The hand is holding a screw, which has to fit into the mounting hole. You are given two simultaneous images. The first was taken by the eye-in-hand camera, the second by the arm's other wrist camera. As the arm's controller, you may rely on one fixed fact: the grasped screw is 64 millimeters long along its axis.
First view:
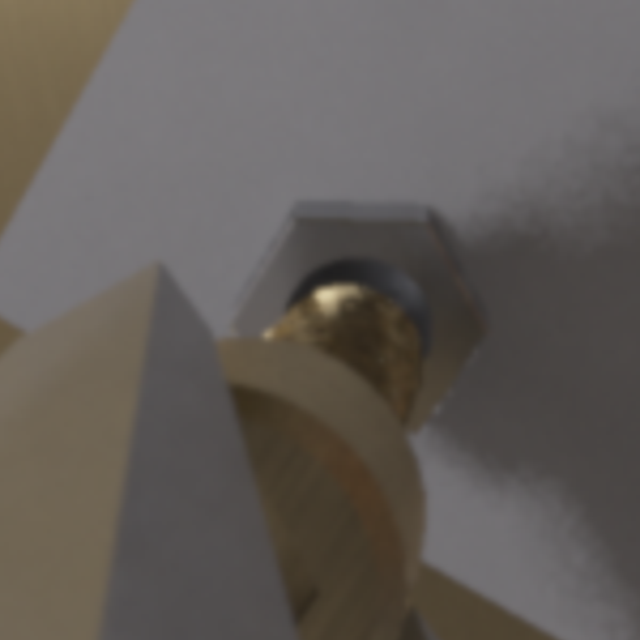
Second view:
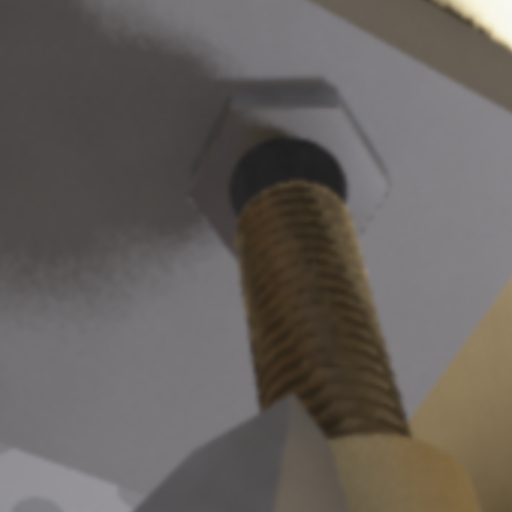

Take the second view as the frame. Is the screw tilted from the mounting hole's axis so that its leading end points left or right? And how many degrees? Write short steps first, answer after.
Leading end at (293, 229)
30 mm back along its center line: (325, 386)
If it were straight, that would be at (298, 354)
The difference has a component of 26.0 px right
At about 9.06 px/mm, that's 26.0 / 9.06 = 2.9 mm
Its back end leans asin(2.9 / 30) = 6° that way, so its leading end points left
Answer: left, 6°
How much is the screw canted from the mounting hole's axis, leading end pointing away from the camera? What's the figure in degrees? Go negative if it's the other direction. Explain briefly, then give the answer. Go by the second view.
Leading end at (293, 229)
30 mm back along its center line: (325, 386)
If it were straight, that would be at (298, 354)
The difference has a component of 36.4 px away from the camera
At about 7.46 px/mm, that's 36.4 / 7.46 = 4.9 mm
Its back end leans asin(4.9 / 30) = 9° that way, so its leading end points towards the camera
Answer: -9
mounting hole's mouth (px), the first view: (357, 329)
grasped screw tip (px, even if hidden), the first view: (349, 359)
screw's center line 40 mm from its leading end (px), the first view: (277, 469)
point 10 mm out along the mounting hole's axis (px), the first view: (353, 364)
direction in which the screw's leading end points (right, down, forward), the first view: [0.17, -0.09, 0.98]
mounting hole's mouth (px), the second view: (288, 192)
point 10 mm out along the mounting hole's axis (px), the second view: (290, 224)
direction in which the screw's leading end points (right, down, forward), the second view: [-0.19, -0.66, 0.73]
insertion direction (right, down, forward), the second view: [-0.10, -0.53, 0.84]
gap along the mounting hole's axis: 10.3 mm
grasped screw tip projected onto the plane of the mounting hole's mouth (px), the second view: (292, 196)
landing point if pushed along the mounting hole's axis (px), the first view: (354, 323)
